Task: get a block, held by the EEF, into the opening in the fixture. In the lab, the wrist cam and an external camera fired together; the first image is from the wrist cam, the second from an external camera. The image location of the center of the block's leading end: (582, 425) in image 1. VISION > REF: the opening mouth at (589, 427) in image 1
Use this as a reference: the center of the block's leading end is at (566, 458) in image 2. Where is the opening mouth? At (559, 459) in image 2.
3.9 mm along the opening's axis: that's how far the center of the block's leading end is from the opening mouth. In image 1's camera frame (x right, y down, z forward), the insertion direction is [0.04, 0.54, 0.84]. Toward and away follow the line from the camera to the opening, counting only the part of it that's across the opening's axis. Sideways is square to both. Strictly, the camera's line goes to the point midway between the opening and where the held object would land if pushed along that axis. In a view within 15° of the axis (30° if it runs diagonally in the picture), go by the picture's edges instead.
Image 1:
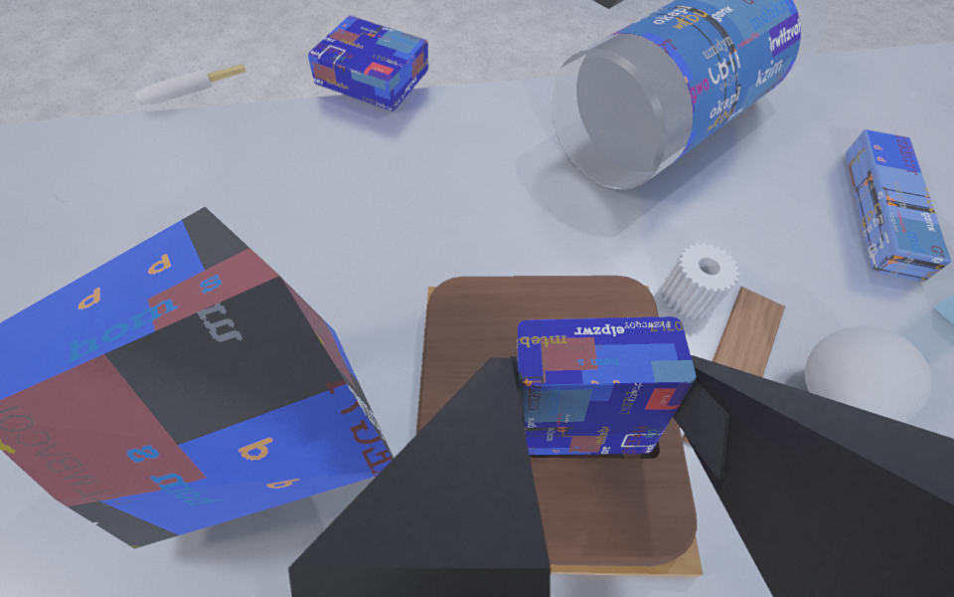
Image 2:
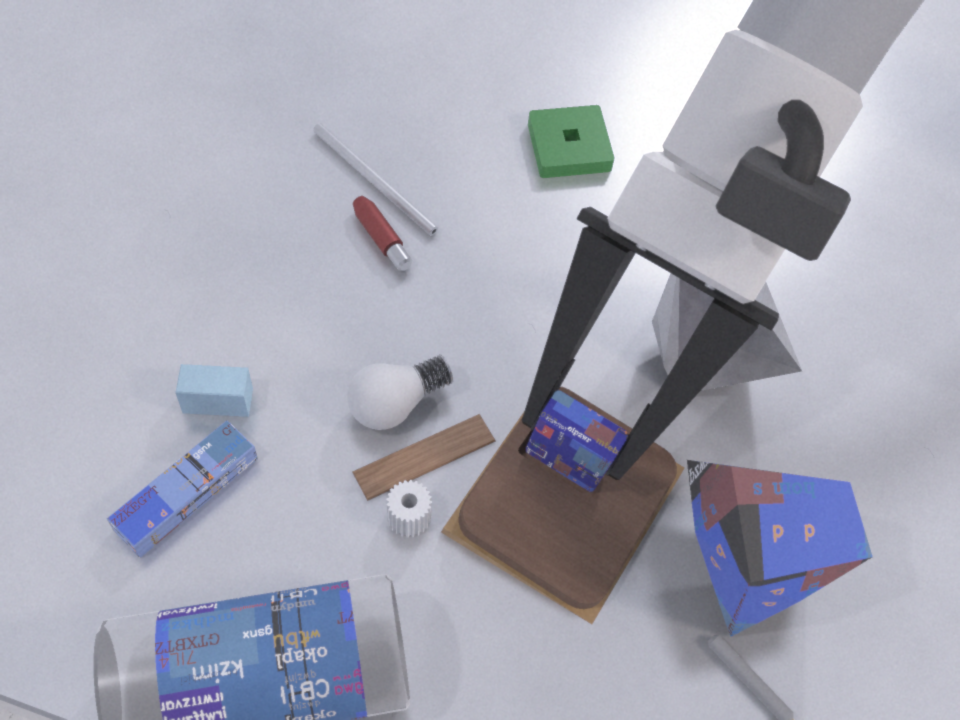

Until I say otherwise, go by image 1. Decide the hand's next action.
Tilt the block's rear end 2.2° to the right and 2.6° nearer to the camera, pivoting on its leading end. Move the block 2.2 mm to the right and 1.8 mm further from the camera. Then slide it straight in.
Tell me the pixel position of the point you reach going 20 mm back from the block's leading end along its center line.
(590, 395)
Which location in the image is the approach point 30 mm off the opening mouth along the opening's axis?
(606, 388)
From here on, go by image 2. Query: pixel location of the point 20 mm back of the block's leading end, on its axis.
(574, 443)
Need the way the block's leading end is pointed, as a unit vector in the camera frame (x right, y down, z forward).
[-0.11, 0.42, 0.90]
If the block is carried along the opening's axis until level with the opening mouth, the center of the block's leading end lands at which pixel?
(565, 461)
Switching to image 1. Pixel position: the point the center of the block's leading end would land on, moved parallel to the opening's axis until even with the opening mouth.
(581, 429)
